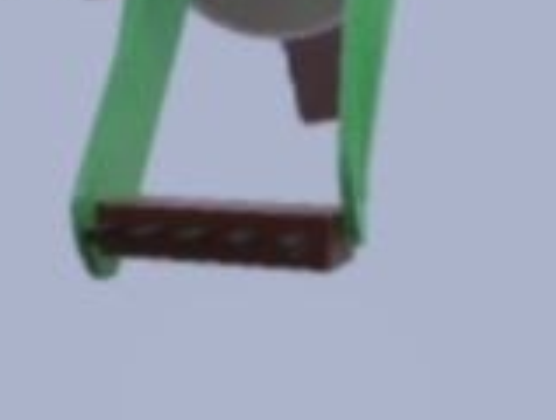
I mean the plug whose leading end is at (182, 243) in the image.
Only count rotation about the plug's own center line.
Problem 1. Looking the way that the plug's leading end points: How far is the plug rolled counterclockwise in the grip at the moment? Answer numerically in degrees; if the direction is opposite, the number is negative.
+10
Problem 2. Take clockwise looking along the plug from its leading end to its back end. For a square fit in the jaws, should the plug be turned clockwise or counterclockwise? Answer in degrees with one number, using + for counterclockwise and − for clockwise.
+10
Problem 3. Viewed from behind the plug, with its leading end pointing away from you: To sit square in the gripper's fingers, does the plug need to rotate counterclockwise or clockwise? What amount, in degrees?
Clockwise, 10°
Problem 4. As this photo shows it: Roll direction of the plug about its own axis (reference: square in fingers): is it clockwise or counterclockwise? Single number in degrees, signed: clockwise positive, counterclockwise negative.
+10
